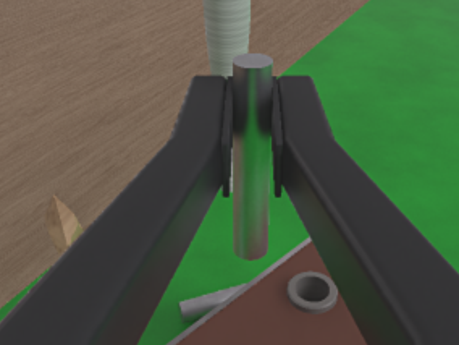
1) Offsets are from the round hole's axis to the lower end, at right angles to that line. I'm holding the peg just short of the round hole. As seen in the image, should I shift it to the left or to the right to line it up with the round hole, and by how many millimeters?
To the right, 16.7 mm

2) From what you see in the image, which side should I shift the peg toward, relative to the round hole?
The right

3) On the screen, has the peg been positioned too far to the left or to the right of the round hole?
It has been positioned too far to the left.

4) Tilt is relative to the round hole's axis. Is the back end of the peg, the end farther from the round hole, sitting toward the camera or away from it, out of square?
Away from it

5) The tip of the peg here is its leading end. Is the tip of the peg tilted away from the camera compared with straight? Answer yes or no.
no

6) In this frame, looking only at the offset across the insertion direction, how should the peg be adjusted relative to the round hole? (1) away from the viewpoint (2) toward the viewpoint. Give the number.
1

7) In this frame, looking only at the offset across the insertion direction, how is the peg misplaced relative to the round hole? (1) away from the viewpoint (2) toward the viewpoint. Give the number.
2
